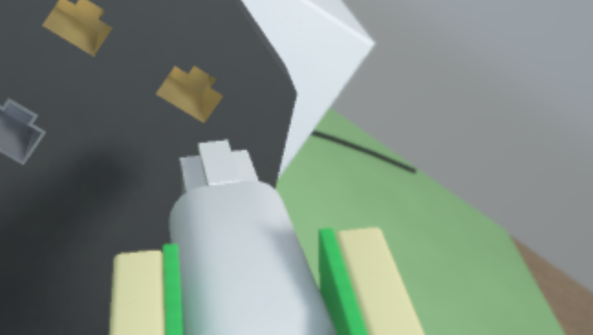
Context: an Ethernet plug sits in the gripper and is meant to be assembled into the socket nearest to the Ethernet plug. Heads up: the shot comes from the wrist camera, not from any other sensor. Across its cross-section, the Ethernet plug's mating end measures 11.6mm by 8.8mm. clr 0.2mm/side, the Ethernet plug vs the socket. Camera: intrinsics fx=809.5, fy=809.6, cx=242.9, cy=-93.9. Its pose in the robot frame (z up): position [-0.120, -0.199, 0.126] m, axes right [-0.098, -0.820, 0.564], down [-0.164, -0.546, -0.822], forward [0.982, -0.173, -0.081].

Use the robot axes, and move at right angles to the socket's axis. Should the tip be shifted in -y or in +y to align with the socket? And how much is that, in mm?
+y, 4 mm

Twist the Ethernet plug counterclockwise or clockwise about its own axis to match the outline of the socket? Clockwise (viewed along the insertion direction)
Clockwise

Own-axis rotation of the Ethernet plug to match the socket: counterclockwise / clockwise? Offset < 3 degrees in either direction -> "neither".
Clockwise

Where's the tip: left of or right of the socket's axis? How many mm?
Right, 3 mm

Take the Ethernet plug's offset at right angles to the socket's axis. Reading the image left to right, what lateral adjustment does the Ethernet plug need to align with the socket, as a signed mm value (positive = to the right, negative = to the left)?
-3 mm

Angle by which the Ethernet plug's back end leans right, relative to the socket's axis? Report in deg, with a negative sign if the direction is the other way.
4

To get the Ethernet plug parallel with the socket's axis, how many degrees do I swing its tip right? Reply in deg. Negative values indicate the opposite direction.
4

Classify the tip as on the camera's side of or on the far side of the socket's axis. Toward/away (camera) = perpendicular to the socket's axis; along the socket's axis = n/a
Far side

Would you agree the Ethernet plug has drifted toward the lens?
No

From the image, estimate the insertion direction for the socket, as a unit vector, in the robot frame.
[1.00, 0.00, 0.00]

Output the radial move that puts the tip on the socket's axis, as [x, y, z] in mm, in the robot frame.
[0.0, 3.9, -0.2]

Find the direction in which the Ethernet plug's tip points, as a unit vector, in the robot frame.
[1.00, 0.04, -0.05]

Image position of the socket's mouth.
[189, 94]

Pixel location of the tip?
[214, 171]

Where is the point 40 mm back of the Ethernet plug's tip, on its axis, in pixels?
[254, 319]

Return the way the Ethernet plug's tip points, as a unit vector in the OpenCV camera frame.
[-0.16, -0.14, 0.98]

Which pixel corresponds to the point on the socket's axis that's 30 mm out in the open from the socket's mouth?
[195, 163]

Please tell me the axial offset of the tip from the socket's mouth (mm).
29 mm

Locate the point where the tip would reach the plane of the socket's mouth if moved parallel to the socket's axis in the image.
[205, 103]
